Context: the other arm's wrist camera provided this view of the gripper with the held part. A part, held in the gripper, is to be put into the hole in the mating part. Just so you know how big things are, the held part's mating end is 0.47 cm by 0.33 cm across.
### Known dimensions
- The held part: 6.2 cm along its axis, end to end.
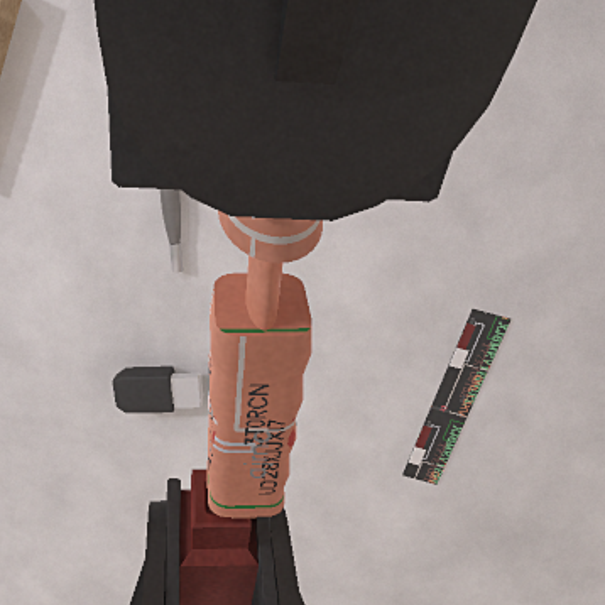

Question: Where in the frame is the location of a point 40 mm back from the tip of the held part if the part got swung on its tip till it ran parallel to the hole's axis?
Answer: x=279, y=237

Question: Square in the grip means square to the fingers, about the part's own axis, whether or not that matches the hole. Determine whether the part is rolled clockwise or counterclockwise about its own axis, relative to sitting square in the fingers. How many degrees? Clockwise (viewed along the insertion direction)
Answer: 0°

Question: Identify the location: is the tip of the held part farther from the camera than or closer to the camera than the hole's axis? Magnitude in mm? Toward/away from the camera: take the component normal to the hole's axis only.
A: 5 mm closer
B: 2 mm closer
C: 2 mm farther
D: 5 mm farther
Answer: B

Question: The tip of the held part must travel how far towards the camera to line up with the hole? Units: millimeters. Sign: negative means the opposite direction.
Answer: -2

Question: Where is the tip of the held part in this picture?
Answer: x=242, y=502

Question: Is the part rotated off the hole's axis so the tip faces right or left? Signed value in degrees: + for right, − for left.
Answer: 1

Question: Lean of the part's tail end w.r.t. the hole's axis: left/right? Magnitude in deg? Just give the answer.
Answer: left, 1°

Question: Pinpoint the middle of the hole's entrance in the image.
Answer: x=220, y=495

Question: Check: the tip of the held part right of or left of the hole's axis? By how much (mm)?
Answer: right, 3 mm

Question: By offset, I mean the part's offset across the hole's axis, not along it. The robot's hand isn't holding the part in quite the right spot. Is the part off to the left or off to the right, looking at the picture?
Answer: It's off to the right.

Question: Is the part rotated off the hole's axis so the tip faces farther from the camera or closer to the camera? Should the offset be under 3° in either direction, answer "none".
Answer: none

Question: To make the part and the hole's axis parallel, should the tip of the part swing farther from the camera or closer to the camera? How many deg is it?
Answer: closer, 1°

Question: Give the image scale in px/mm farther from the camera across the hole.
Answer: 6.5

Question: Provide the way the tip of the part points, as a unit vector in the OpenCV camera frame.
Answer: [-0.02, 0.74, 0.67]

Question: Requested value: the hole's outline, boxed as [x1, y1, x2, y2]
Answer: [204, 478, 236, 513]

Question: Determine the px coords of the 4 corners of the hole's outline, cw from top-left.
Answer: x=204, y=478, x=234, y=478, x=236, y=513, x=205, y=513

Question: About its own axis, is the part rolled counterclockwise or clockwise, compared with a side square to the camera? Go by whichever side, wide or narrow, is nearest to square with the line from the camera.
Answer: counterclockwise
